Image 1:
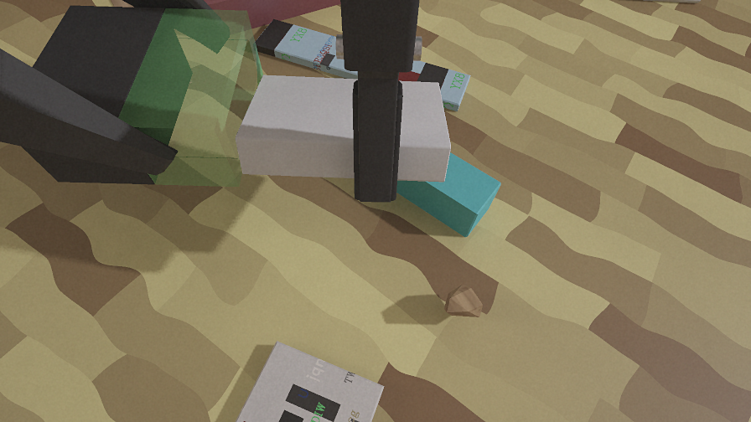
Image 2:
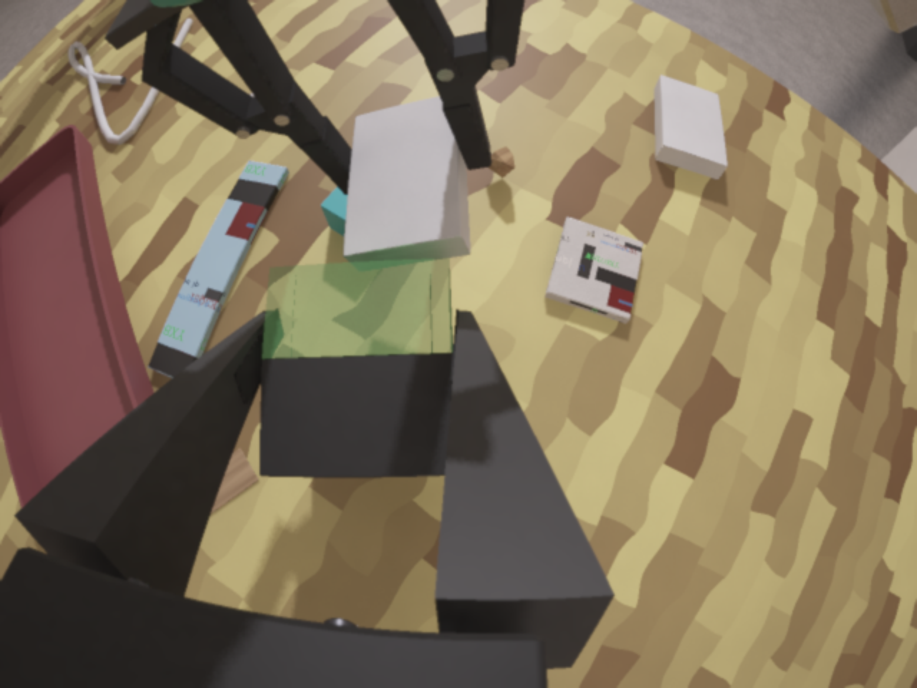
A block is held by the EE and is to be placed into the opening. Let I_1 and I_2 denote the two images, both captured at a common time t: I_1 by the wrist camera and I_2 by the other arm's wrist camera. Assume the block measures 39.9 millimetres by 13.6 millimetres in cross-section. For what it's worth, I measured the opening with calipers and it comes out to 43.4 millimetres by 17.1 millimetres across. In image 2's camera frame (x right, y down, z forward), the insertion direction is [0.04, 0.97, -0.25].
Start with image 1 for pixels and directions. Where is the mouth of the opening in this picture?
(243, 97)

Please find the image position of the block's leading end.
(253, 121)

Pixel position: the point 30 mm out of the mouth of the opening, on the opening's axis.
(328, 100)

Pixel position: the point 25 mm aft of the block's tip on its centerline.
(330, 124)

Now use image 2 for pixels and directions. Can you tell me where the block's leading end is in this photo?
(406, 255)

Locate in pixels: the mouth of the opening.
(364, 280)

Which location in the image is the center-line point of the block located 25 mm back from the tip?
(407, 191)

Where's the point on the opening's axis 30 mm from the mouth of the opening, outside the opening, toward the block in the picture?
(367, 202)

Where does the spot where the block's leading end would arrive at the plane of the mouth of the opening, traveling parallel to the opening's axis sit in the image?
(406, 274)

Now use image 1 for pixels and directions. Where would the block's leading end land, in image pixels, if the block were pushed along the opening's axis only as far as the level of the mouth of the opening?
(232, 120)

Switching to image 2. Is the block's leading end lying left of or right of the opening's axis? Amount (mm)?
13.7 mm right

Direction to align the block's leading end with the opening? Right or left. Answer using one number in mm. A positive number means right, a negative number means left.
-13.7

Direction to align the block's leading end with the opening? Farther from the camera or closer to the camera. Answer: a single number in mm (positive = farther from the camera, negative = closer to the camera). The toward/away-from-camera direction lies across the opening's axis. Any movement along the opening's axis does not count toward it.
5.4

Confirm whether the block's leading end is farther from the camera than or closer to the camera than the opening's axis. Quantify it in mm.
5.4 mm closer

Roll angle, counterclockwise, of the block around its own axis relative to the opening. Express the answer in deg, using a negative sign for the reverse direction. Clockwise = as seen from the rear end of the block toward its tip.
-16

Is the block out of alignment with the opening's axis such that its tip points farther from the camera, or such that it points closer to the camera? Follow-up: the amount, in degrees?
1° closer

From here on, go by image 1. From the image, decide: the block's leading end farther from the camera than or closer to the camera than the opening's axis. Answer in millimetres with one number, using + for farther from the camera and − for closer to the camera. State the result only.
-12.6

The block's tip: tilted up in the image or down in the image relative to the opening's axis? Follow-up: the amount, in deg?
1° up
